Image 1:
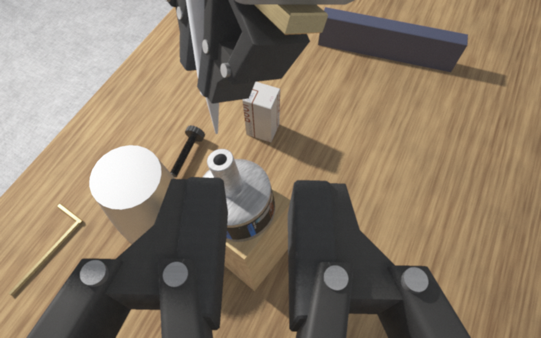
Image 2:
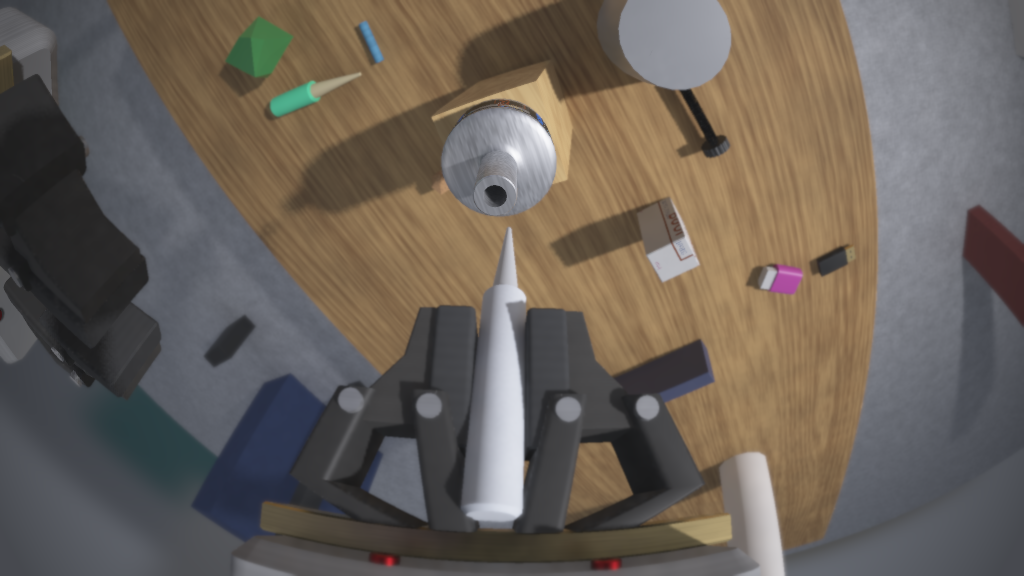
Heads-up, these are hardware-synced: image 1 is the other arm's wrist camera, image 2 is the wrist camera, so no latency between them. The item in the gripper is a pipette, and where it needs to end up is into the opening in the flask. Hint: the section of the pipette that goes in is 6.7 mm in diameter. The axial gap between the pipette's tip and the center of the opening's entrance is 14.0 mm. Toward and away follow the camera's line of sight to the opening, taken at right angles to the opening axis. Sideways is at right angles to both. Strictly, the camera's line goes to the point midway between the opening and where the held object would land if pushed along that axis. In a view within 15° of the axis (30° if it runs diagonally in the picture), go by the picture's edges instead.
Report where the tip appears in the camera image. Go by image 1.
(216, 133)
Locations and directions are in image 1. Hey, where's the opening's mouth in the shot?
(220, 159)
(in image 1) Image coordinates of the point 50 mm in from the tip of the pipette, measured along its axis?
(206, 46)
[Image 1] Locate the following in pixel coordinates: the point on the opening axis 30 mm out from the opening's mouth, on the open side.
(204, 122)
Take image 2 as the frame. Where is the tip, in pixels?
(508, 229)
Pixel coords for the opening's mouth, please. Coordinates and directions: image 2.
(494, 196)
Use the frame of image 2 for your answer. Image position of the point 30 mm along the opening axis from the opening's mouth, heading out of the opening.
(489, 242)
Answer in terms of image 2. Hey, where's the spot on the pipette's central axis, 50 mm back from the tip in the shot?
(499, 381)
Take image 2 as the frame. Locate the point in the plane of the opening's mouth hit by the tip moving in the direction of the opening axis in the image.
(509, 209)
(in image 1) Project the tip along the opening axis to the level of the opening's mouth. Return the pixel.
(223, 149)
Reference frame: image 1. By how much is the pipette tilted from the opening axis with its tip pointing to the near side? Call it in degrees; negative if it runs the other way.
0
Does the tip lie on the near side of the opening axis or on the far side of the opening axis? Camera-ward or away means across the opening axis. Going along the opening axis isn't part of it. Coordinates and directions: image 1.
far side
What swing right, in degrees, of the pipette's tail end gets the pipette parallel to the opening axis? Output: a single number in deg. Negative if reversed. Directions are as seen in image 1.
-10
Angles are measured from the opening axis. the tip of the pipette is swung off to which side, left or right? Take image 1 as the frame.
left
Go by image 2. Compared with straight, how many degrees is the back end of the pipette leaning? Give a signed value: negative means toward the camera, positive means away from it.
+10°
